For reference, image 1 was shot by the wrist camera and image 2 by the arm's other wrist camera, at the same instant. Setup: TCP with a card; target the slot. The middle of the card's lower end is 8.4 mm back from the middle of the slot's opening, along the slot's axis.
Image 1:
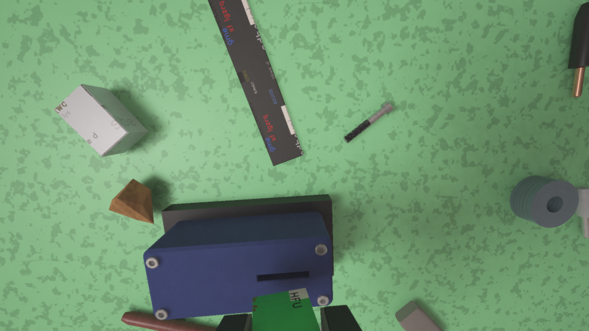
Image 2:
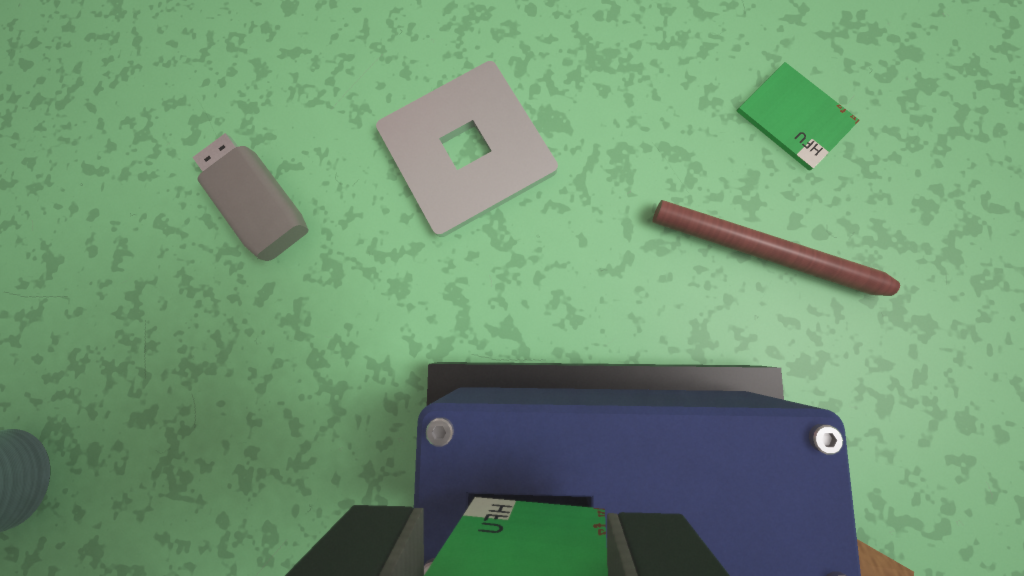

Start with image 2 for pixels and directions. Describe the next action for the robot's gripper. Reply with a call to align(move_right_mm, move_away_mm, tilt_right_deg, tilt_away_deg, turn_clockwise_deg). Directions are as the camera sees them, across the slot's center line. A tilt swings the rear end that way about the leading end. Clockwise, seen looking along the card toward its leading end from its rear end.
align(-1.7, 2.6, 8, -5, 0)
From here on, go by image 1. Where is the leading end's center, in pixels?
(279, 294)
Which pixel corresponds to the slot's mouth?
(283, 276)
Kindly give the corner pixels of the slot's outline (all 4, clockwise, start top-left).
(257, 275), (309, 271), (309, 277), (257, 281)
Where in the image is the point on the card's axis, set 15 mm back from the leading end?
(283, 319)
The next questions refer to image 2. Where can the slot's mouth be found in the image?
(529, 504)
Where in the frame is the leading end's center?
(538, 508)
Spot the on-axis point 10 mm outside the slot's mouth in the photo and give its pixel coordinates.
(528, 527)
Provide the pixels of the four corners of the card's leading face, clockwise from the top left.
(475, 496), (604, 508), (604, 520), (475, 508)
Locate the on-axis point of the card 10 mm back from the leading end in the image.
(529, 538)
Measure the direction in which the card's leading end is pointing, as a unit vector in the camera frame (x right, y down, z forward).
[0.19, 0.07, 0.98]
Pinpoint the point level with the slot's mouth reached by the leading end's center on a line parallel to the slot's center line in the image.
(537, 491)
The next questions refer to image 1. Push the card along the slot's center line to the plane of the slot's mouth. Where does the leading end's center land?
(280, 281)
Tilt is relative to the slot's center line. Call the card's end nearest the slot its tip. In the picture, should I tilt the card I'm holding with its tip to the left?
No
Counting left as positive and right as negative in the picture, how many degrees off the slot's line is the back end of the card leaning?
-8°
